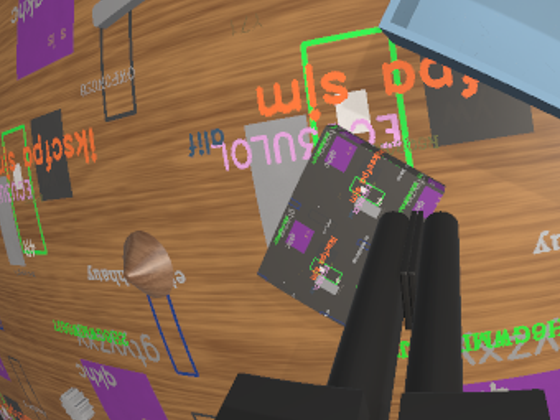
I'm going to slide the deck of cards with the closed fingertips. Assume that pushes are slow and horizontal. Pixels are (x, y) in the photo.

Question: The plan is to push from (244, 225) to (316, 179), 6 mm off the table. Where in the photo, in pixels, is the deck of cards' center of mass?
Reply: (346, 233)

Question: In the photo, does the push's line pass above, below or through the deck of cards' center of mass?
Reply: Above it

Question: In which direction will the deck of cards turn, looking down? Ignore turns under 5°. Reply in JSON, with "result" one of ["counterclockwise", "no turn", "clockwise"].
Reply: {"result": "clockwise"}
